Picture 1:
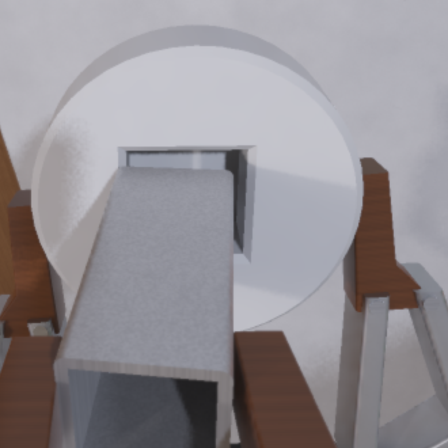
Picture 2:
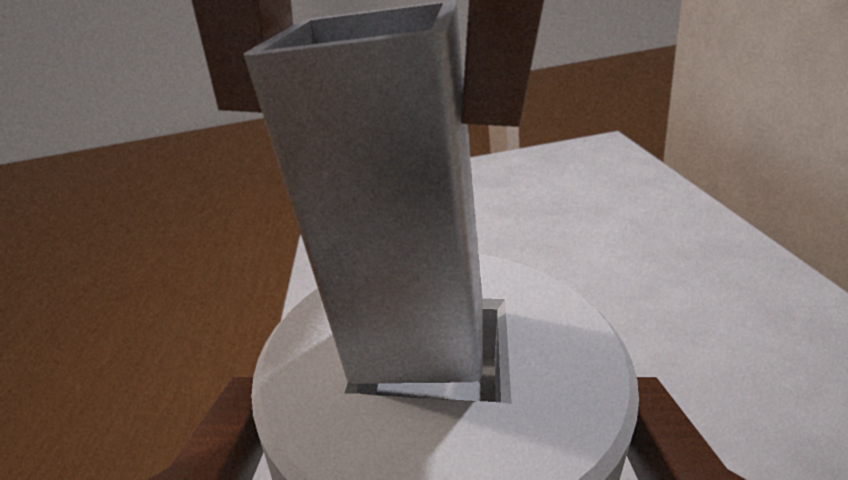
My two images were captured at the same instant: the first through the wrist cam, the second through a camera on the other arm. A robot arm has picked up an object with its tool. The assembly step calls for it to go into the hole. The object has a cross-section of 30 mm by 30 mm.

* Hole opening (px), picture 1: (186, 207)
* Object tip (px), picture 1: (174, 218)
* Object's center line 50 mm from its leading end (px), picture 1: (154, 351)
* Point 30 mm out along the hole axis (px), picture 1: (191, 270)
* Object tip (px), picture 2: (419, 333)
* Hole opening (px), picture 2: (433, 341)
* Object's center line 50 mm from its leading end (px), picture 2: (382, 134)
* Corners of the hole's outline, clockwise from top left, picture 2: (381, 298), (497, 303), (501, 396), (355, 387)
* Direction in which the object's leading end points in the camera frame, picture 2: [0.13, 0.83, 0.54]
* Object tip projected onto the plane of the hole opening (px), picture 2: (419, 344)
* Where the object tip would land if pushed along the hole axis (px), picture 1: (174, 211)

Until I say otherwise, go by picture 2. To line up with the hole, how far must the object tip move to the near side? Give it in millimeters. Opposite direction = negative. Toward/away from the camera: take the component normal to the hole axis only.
-1

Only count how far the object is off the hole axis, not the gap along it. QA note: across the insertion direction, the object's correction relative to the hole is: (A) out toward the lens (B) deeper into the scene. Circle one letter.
B

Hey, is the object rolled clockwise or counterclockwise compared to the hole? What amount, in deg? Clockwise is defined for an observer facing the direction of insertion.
0°

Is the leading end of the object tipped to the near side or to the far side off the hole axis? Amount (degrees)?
Far side, 2°

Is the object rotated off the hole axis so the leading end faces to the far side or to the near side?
Far side

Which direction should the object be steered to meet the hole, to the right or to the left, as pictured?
It should be steered to the right.

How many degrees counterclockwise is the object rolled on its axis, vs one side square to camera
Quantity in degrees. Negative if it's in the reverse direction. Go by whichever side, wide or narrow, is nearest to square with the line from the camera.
-14
